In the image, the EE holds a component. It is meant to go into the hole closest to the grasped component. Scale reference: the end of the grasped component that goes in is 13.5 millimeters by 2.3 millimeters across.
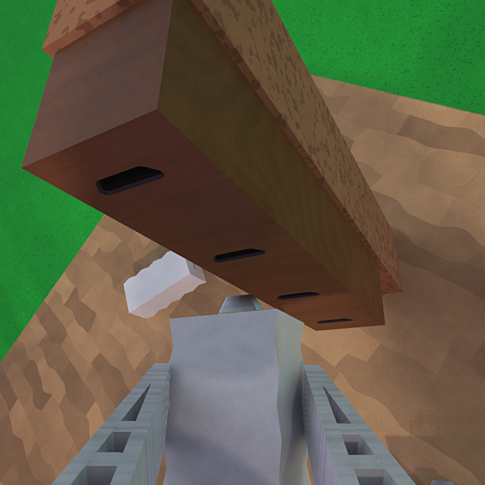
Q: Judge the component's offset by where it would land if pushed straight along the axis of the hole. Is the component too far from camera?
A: Yes
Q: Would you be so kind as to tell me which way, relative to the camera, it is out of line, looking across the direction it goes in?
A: Away from the camera
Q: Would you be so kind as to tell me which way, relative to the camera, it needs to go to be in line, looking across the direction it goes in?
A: Toward the camera
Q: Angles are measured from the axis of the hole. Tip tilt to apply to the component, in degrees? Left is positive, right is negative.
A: -2°
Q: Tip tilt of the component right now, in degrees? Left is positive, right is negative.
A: +2°
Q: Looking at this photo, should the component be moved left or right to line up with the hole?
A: It should be moved left.
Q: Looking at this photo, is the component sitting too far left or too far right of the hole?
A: It's sitting too far right.
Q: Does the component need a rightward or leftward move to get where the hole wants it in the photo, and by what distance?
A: Leftward, 0.9 mm
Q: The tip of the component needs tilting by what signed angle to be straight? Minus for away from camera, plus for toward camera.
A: -3°
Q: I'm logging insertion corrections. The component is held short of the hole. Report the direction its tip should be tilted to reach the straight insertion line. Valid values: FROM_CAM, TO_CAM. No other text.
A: FROM_CAM
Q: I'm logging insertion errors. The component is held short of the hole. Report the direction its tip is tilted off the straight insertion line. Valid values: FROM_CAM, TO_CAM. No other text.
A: TO_CAM
